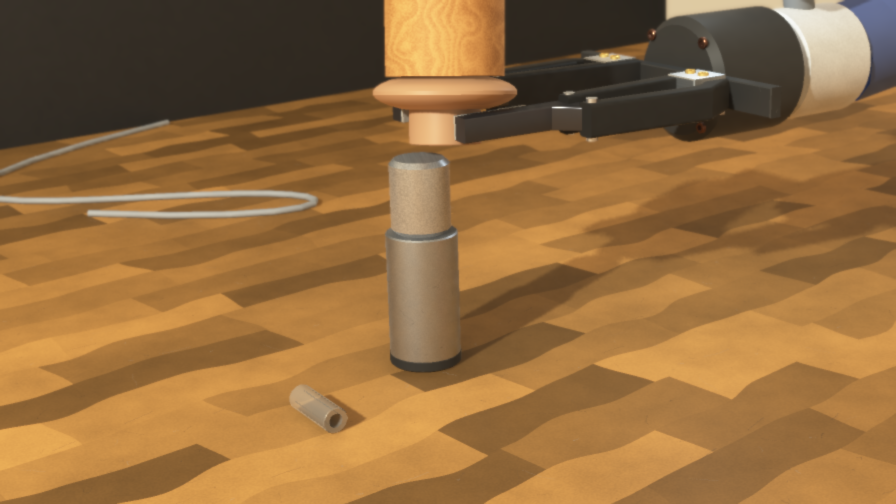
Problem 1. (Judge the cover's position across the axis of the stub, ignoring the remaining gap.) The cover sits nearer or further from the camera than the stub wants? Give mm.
Further, 5.3 mm.
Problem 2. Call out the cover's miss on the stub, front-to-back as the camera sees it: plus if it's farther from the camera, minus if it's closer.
+5.3 mm
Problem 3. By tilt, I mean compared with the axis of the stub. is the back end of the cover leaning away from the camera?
yes
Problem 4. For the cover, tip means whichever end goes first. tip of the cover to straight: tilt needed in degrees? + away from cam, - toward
+10°
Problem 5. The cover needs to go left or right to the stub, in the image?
Left
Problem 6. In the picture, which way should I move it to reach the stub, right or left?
left
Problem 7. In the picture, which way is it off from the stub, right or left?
right
